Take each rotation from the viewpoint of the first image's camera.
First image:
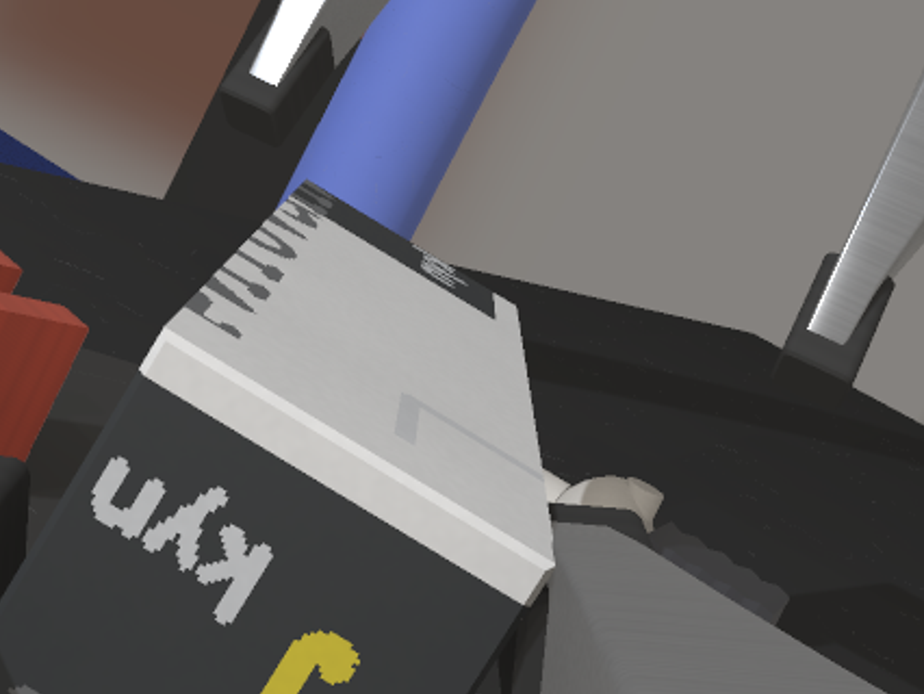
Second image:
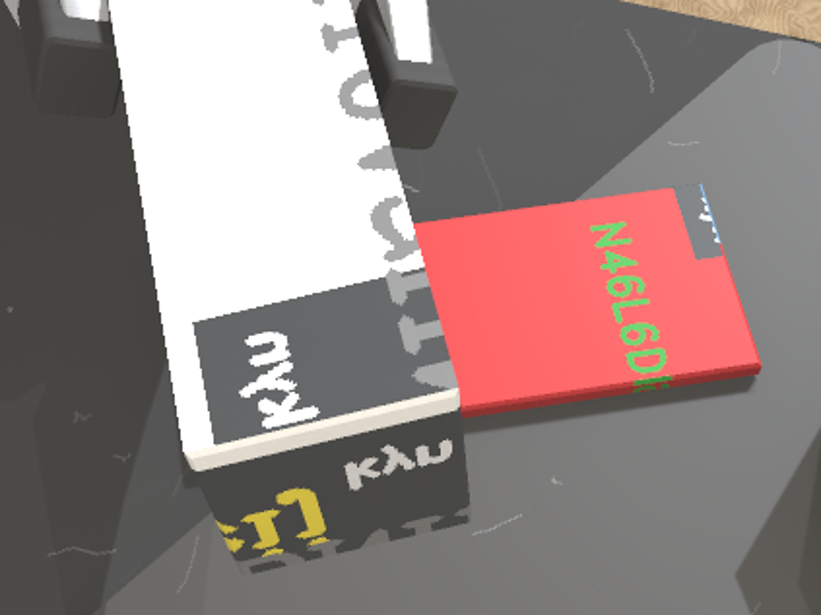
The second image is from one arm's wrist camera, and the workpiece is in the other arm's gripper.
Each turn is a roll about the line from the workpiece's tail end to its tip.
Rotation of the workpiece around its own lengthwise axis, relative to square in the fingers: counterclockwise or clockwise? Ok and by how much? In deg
Clockwise, 26°

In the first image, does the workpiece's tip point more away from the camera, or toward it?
Away

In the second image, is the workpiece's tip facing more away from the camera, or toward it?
Toward
